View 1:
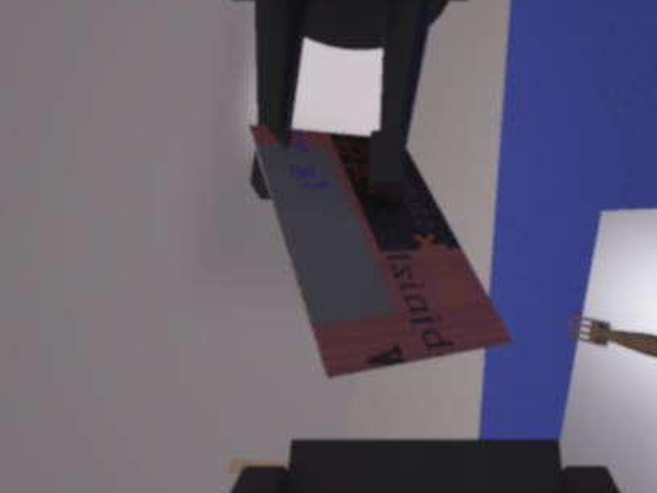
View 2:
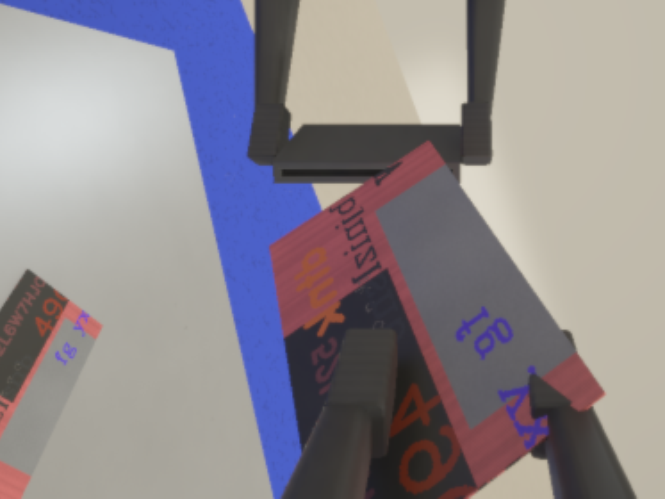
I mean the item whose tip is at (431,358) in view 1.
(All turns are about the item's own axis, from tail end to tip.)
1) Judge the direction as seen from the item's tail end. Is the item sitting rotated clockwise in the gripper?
no
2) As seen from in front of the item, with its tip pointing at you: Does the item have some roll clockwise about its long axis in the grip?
yes
